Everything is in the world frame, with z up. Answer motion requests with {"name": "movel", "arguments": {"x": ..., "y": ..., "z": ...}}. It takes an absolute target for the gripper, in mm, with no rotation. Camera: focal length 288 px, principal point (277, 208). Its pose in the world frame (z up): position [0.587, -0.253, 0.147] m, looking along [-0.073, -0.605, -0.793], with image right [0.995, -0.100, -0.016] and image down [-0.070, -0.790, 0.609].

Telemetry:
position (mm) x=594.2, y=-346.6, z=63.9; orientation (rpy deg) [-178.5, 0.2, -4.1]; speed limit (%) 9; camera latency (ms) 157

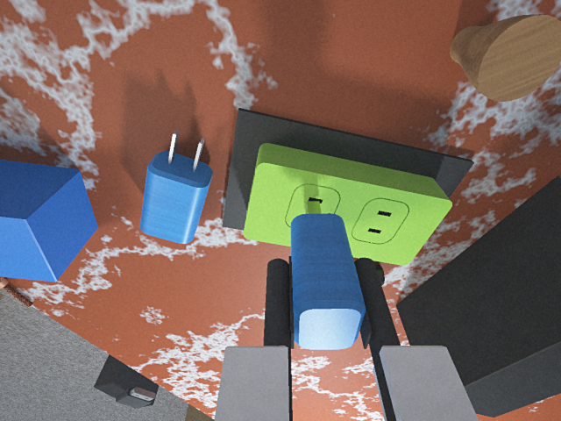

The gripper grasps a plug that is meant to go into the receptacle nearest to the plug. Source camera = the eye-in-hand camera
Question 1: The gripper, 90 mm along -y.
{"name": "movel", "arguments": {"x": 594.2, "y": -436.6, "z": 63.9}}

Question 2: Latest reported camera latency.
157 ms
